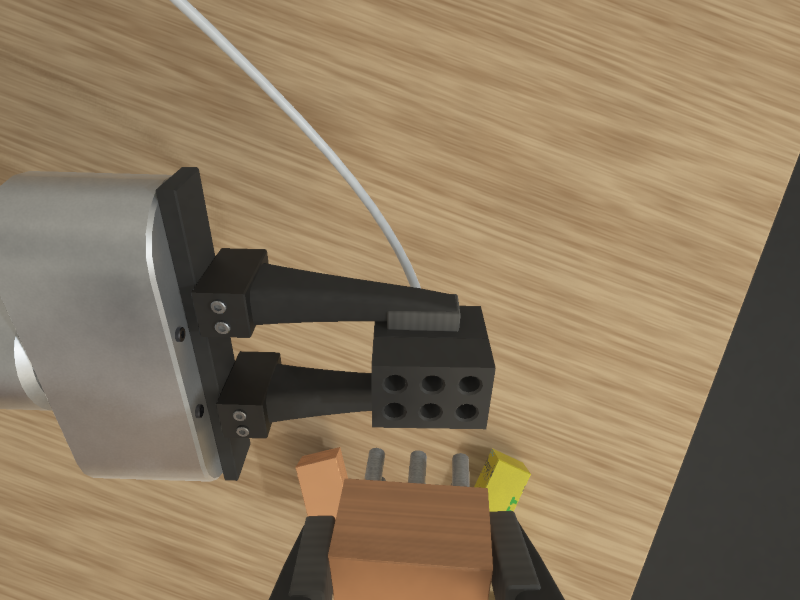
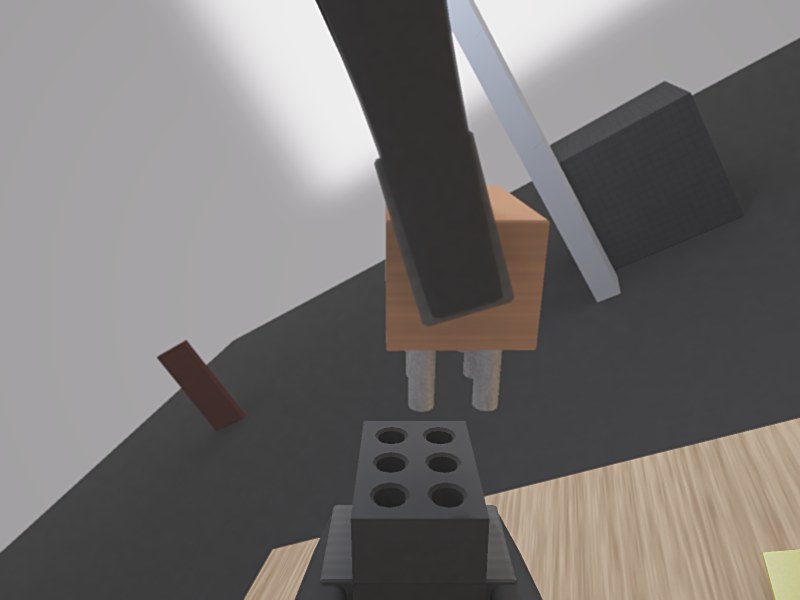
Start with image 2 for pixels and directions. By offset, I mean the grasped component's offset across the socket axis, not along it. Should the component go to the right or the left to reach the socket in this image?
The left
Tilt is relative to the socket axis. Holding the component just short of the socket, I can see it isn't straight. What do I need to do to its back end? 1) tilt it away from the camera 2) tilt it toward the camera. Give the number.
1
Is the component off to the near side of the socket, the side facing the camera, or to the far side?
near
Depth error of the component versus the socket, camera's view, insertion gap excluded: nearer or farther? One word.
nearer
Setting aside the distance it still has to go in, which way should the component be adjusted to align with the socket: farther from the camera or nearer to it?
Farther
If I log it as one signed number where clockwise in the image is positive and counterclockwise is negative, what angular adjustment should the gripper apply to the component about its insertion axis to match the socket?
1.6°
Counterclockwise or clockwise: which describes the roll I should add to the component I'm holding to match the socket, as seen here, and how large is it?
Clockwise, 1.6°.
